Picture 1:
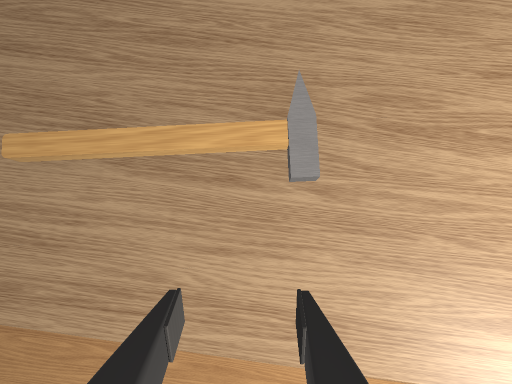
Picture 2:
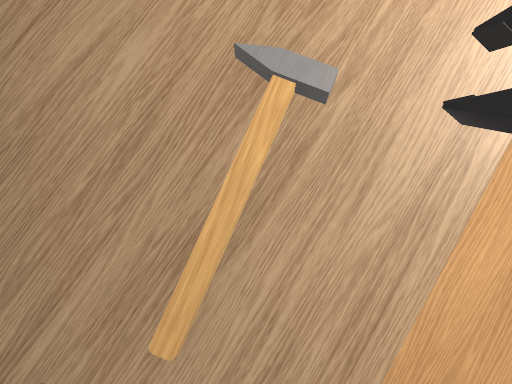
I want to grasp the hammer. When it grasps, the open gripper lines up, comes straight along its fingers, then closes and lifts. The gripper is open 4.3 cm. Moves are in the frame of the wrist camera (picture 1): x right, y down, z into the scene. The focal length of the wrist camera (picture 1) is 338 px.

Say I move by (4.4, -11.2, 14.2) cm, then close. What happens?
The fingers miss it, and close on air.

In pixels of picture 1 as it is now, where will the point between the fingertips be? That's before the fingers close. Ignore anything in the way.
(303, 106)

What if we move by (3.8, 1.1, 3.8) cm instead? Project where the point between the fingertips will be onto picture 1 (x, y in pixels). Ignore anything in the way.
(319, 302)

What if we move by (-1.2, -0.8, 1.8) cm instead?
(214, 272)

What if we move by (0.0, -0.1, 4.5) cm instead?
(244, 273)

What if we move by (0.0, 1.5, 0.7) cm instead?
(240, 336)
